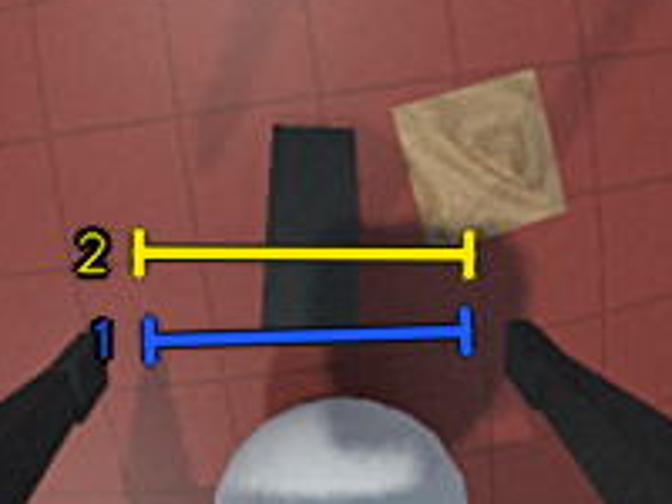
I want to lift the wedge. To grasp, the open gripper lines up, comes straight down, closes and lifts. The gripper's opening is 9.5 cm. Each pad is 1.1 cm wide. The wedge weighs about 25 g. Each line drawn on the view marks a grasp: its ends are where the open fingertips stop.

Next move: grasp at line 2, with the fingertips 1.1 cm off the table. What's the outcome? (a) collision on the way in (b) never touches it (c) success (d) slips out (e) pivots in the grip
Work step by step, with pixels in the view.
Open fingertips: (139, 252) and (468, 254)
Way in: clear.
The fingers overlap it by 2.4 cm from their tips.
Width at the pads: 2.3 cm
Once gripped, the pads press on it head-on.
Weight: about 25 g
Center of mass: (310, 248), 0.3 cm horizontally from the middle of where it's gripped
The pads can hold that.
Answer: c
